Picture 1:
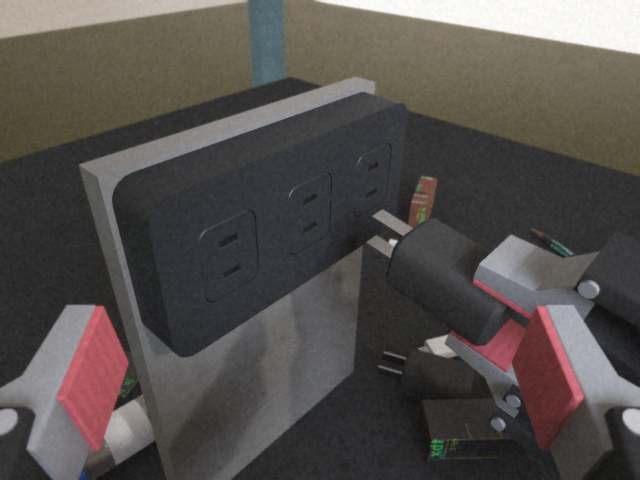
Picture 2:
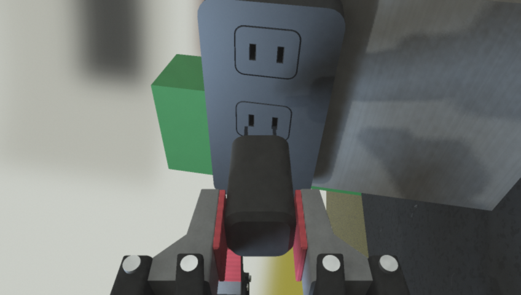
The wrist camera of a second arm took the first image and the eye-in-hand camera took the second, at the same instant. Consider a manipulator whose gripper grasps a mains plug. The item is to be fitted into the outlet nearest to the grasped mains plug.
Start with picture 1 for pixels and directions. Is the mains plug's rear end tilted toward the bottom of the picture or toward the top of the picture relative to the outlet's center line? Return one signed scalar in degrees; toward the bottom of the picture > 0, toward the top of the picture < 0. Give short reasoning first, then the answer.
Tip at (373, 226)
50 mm back along its center line: (490, 302)
If it were straight, that would be at (496, 285)
The difference has a component of 18.3 px toward the bottom of the picture
At about 3.08 px/mm, that's 18.3 / 3.08 = 5.9 mm
Its rear end leans asin(5.9 / 50) = 7° that way, so its tip points toward the top of the picture
So: 7
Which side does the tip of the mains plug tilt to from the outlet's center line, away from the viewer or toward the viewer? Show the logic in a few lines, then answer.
Tip at (373, 226)
50 mm back along its center line: (490, 302)
If it were straight, that would be at (496, 285)
The difference has a component of 3.8 px away from the viewer
At about 0.8 px/mm, that's 3.8 / 0.8 = 4.7 mm
Its rear end leans asin(4.7 / 50) = 5° that way, so its tip points toward the viewer
So: Toward
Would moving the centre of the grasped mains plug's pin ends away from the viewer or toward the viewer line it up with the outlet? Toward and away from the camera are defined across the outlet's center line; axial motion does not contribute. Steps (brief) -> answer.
Picture 1: tip at (373, 226), outlet at (310, 213)
Picture 2: tip at (260, 131), outlet at (263, 122)
Let g be the gap along the axis, d the offset away from picture 1's camera, and s the offset downward in picture 1
s ≈ -6.0 mm
In picture 1 it looks 23.2 mm out along the axis: 0.81 g + 0.59 d + 0.01 s = 23.2
In picture 2 it looks 4.4 mm out along the axis: 0.62 g - 0.68 d + 0.4 s = 4.4
Solving: g = 21.6 mm, d = 9.7 mm
So: Toward
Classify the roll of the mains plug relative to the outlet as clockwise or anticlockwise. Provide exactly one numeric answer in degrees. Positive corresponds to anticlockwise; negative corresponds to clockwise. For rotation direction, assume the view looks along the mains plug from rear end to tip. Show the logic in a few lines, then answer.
Across its tip, its midline runs from (369, 240) to (376, 212)
Matched to the outlet, that would run from (369, 241) to (376, 211)
So it's rolled about 2° anticlockwise
So: 2
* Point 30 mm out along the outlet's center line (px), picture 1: (372, 244)
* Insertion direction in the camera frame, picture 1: [-0.73, -0.39, 0.56]
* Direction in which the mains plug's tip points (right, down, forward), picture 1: [-0.72, -0.51, 0.46]
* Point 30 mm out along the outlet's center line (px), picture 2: (253, 160)
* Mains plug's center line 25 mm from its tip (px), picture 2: (260, 170)
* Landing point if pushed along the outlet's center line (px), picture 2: (266, 104)
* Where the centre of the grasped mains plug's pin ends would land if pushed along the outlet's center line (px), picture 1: (330, 206)
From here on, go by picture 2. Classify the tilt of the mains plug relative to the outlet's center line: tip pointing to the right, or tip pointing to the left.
Left
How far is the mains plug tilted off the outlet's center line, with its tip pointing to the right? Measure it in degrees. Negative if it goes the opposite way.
-9
